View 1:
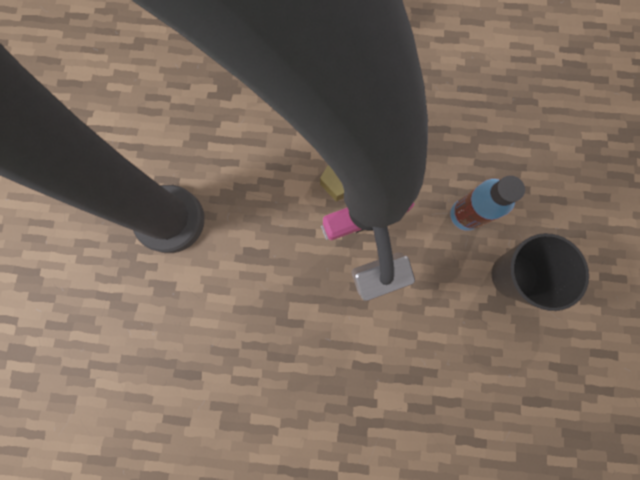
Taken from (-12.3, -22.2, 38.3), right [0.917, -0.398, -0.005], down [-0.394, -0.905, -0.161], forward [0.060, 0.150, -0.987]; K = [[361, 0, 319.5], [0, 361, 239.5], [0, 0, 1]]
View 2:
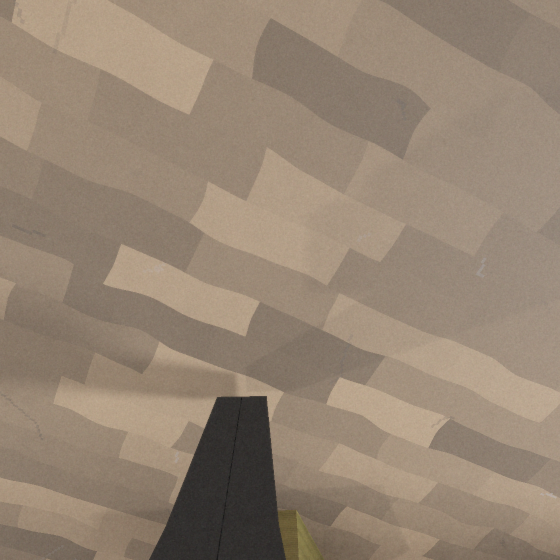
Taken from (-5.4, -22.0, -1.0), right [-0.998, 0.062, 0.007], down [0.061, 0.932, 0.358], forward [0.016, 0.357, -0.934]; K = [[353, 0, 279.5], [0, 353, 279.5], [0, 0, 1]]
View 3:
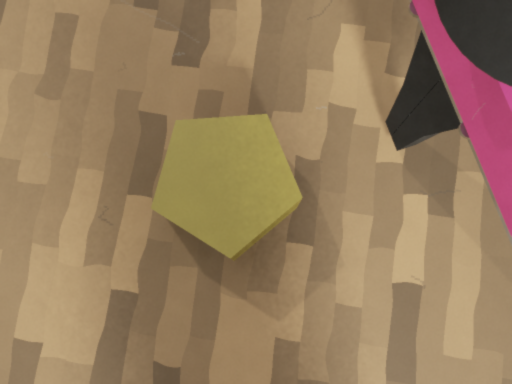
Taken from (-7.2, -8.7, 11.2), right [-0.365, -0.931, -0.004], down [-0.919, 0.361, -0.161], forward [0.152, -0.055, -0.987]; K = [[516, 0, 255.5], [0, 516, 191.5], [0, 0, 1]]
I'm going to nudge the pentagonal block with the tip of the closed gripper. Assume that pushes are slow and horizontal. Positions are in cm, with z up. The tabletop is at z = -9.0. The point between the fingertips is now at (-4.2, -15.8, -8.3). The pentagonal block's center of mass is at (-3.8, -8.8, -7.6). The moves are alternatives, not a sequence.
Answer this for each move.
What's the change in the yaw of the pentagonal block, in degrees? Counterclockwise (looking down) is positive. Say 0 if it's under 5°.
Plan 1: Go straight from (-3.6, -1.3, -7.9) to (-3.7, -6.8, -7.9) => 0
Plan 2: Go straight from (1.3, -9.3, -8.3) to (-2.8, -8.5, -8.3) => 17
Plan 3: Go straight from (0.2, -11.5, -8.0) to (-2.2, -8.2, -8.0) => 26
